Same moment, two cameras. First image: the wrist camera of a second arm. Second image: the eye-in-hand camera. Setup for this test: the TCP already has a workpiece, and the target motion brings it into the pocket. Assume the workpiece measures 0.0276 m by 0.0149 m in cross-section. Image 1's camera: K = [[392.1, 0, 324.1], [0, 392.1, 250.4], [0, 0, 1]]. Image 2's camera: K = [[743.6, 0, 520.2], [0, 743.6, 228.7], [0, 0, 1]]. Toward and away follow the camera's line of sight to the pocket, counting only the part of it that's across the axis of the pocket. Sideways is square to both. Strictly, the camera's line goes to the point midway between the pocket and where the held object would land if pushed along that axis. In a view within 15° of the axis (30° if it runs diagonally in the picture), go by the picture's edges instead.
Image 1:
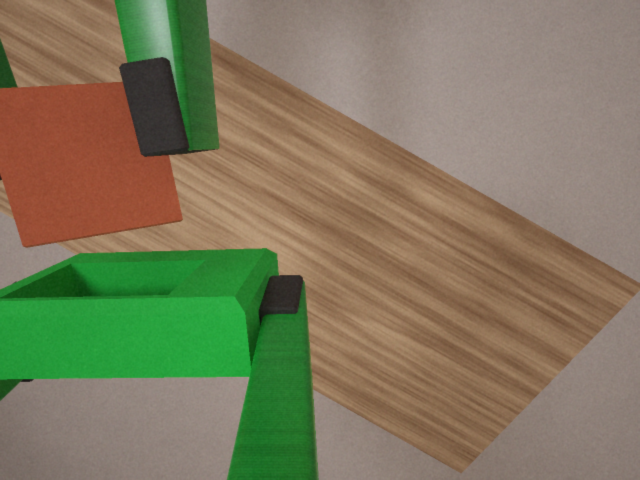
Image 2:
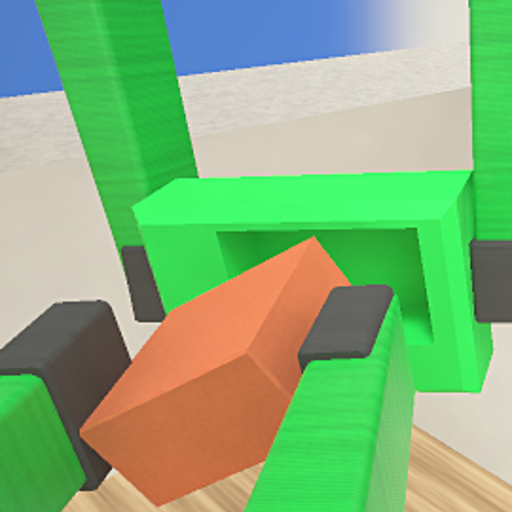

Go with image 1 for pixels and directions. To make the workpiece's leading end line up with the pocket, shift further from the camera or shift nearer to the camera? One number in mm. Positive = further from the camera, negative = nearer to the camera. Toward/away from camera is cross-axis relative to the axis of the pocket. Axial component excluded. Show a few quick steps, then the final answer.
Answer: Image 1: leading end at (113, 230), pocket at (113, 277)
Image 2: leading end at (272, 309), pocket at (326, 289)
Let g be the gap along the axis, d the offset away from image 1's camera, and s the offset to the right in image 1
s ≈ 1.8 mm
In image 1 it looks 9.6 mm out along the axis: 0.96 g + 0.29 d = 9.6
In image 2 it looks -4.7 mm across the axis (right is positive): 0.97 d - 0.26 s = -4.7
Solving: g = 11.3 mm, d = -4.4 mm
Answer: 4.4
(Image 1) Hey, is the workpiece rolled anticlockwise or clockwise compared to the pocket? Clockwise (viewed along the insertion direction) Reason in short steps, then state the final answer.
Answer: Across its leading end, its midline runs from (36, 243) to (182, 218)
Matched to the pocket, that would run from (51, 238) to (176, 221)
So it's rolled about 24° anticlockwise
Answer: anticlockwise
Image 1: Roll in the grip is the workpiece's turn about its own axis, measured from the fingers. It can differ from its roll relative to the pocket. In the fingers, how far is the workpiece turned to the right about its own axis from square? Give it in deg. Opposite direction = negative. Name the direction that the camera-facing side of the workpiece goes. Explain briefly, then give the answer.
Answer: Across its leading end, its midline runs from (36, 243) to (182, 218)
Square in the fingers, that would run from (51, 238) to (176, 221)
So it's rolled about 24° to the right
Answer: 24
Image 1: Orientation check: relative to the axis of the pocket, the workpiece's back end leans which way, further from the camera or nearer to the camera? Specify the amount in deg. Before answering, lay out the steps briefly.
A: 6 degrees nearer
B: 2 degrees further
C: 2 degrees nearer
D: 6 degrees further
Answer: If it were straight, the workpiece would be seen about 79° from end-on
It's seen about 85° from end-on
Its back end leans 85 - 79 = 6° further from the camera, so its leading end points nearer to the camera
Answer: D
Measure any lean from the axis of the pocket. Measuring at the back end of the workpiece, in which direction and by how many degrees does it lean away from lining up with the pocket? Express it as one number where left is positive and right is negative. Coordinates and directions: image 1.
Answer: +3°
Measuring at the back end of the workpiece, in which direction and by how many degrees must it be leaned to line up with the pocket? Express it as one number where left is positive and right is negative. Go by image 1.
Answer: -3°
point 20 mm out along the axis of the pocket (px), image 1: (94, 187)
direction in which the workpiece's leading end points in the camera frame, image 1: [0.14, 0.97, 0.21]
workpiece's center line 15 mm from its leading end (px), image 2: (235, 371)
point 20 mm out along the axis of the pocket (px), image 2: (274, 356)
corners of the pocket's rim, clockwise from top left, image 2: (215, 231), (416, 227), (434, 345), (246, 343)
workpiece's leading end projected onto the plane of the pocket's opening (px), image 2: (301, 274)
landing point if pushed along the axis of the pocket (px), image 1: (123, 281)
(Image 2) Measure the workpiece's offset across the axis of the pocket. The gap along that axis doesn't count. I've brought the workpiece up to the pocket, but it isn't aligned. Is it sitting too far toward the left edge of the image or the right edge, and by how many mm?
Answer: The left edge, 4.7 mm
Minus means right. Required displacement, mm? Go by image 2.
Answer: -4.7 mm
